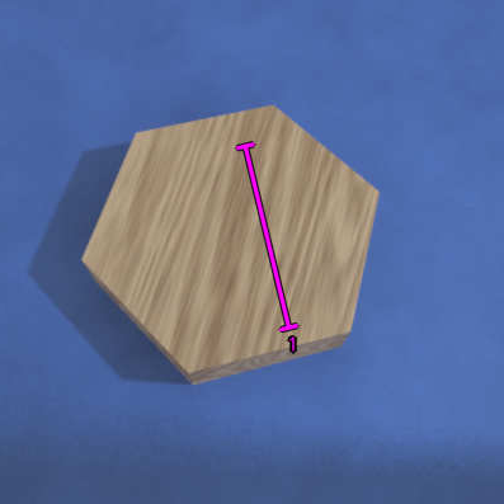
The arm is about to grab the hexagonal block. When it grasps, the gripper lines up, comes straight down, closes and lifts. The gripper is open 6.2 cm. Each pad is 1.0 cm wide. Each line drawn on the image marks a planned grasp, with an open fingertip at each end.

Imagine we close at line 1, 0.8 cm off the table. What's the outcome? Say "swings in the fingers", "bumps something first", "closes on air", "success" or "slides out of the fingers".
bumps something first
